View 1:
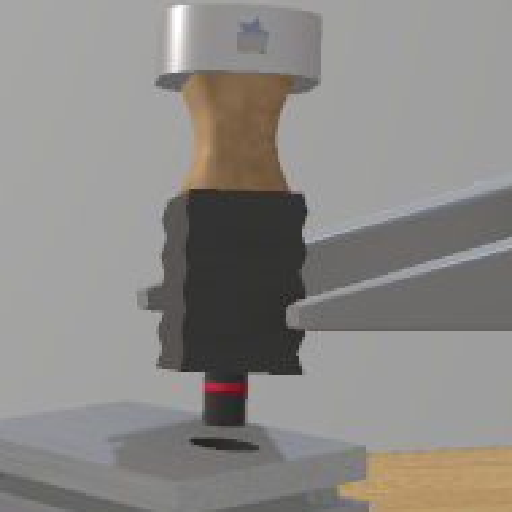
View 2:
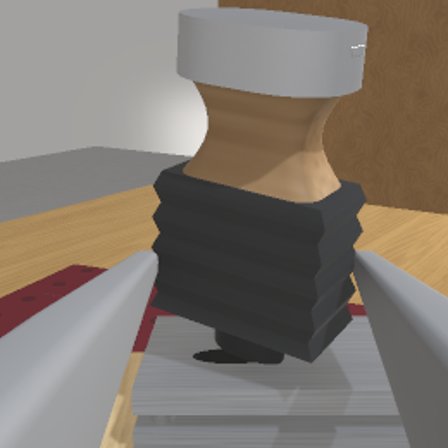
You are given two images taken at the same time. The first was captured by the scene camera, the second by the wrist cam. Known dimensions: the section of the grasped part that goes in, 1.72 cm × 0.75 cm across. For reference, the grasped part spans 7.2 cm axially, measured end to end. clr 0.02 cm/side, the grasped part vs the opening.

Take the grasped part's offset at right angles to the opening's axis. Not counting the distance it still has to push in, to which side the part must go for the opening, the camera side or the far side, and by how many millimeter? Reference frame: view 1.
To the camera side, 5 mm.
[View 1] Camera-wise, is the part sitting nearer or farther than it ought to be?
farther
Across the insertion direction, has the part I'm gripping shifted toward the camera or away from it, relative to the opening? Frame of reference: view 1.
It has shifted away from the camera.
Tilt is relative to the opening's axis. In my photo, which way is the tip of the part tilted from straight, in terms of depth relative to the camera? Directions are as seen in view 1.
Toward the camera
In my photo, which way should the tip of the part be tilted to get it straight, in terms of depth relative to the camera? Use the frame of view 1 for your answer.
Away from the camera
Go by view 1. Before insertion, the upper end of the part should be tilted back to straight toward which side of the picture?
Left
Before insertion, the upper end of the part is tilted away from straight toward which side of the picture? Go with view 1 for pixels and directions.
Right
